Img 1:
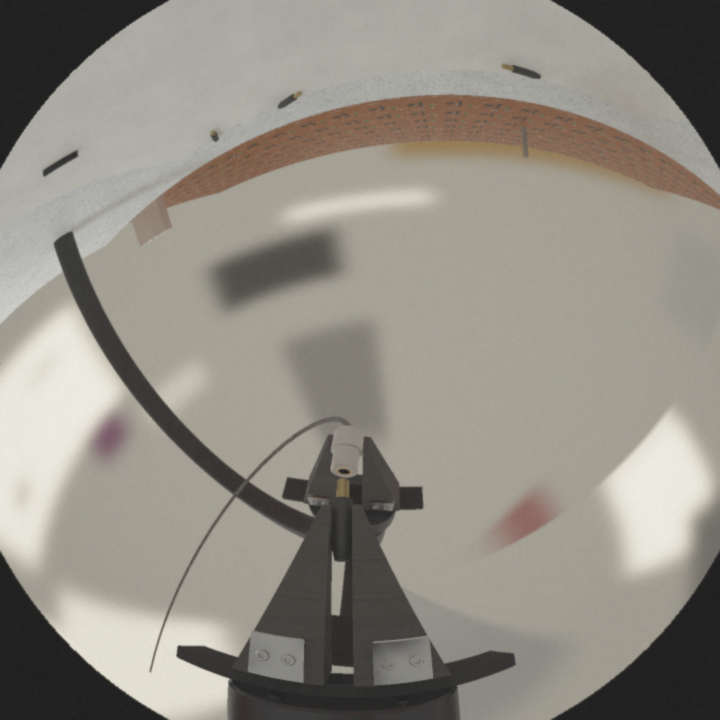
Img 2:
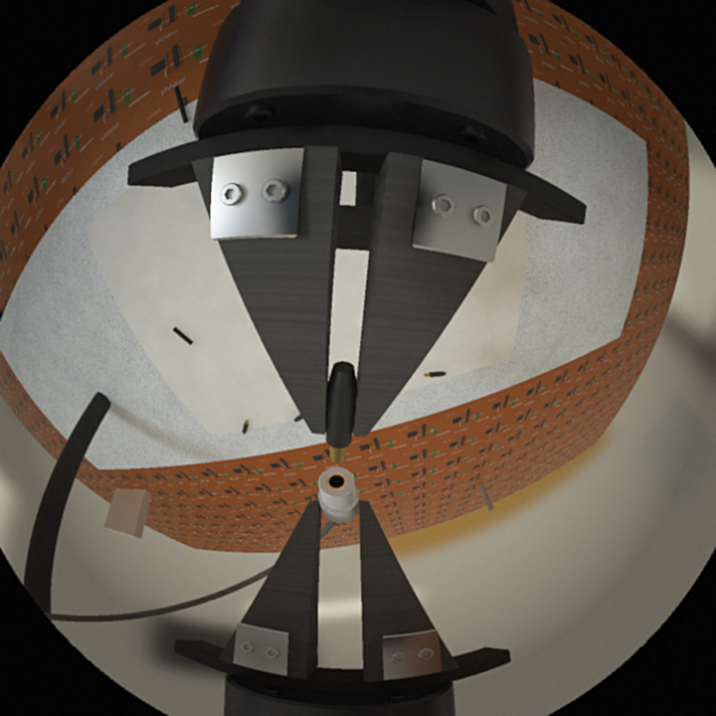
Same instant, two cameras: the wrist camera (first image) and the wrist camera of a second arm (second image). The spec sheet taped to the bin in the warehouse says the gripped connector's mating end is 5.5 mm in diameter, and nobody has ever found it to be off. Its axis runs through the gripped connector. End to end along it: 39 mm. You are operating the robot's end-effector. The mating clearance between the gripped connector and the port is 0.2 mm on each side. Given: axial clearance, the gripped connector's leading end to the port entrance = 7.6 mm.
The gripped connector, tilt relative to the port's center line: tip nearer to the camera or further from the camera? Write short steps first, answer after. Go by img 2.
If it were straight, the gripped connector would be seen about 34° from end-on
It's seen about 37° from end-on
Its tail end leans 37 - 34 = 3° further from the camera, so its tip points nearer to the camera
Final answer: nearer
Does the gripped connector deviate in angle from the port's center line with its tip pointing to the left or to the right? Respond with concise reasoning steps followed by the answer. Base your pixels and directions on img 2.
Tip at (337, 458)
30 mm back along its center line: (341, 393)
If it were straight, that would be at (331, 397)
The difference has a component of 11.0 px to the right
At about 3.56 px/mm, that's 11.0 / 3.56 = 3.1 mm
Its tail end leans asin(3.1 / 30) = 6° that way, so its tip points to the left
Final answer: left
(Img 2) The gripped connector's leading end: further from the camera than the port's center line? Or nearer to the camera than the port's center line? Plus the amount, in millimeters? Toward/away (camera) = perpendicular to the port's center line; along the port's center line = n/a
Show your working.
Img 2: tip at (337, 458), port at (336, 481)
Img 1: tip at (343, 480), port at (344, 471)
Let g be the gap along the axis, d the offset away from img 2's camera, and s the offset to the right in img 2
s ≈ 1.5 mm
In img 2 it looks 8.4 mm out along the axis: 0.49 g + 0.87 d - 0.01 s = 8.4
In img 1 it looks 4.1 mm out along the axis: 0.88 g - 0.46 d - 0.12 s = 4.1
Solving: g = 7.7 mm, d = 5.4 mm
Final answer: further, 5.4 mm
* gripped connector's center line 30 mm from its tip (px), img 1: (341, 540)
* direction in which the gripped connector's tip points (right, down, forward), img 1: [-0.02, -0.54, 0.84]
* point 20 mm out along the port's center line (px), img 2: (332, 450)
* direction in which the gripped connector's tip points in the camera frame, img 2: [-0.09, 0.86, 0.50]
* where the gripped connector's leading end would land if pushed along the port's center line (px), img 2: (338, 469)
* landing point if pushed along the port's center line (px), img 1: (344, 466)
